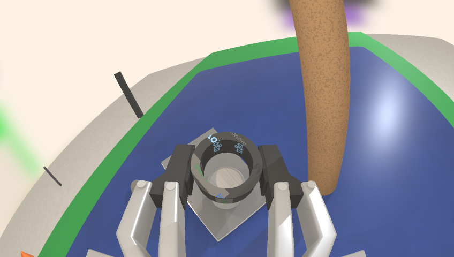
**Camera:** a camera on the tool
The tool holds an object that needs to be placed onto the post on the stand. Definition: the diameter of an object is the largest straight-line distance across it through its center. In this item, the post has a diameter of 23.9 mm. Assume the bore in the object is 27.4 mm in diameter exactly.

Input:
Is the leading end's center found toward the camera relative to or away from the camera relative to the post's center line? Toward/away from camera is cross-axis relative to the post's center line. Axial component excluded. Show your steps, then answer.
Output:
Leading end at (226,173), post at (226,183)
Gap along the axis ≈ 3.1 mm
Pushed straight on, it lands at (226,174)
Its miss has a component of 8.6 px away from the camera
Scale that way ≈ 1.56 px/mm
Offset = 8.6 / 1.56 = 5.5 mm
=> away
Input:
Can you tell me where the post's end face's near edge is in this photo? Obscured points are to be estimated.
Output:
(226,199)
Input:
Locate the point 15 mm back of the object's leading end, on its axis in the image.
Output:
(226,164)
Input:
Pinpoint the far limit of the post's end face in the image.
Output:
(226,168)
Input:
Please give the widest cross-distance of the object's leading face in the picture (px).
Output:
62 px
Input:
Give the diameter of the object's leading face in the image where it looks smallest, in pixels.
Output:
58 px
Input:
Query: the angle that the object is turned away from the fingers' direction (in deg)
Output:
68°
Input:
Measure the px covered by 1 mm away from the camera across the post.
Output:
1.6
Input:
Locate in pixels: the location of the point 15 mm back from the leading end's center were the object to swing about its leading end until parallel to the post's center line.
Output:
(226,164)
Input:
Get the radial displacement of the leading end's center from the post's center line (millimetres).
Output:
5.6 mm
